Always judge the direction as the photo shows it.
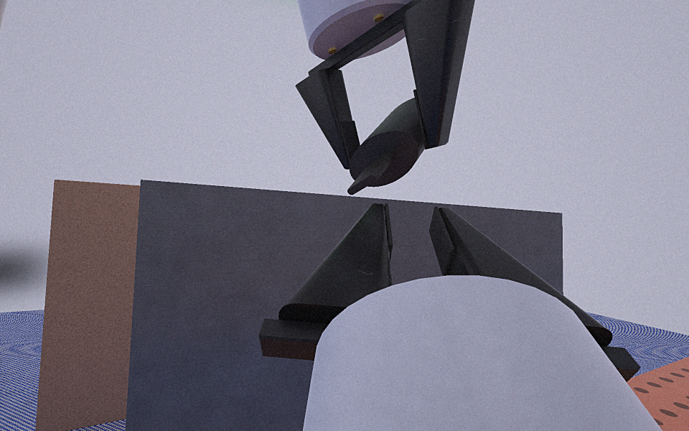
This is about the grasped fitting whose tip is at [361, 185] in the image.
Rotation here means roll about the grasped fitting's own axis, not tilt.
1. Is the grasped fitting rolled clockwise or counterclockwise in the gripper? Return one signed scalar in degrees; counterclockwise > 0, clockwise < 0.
15.9
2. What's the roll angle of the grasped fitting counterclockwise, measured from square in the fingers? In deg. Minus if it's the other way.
15.9
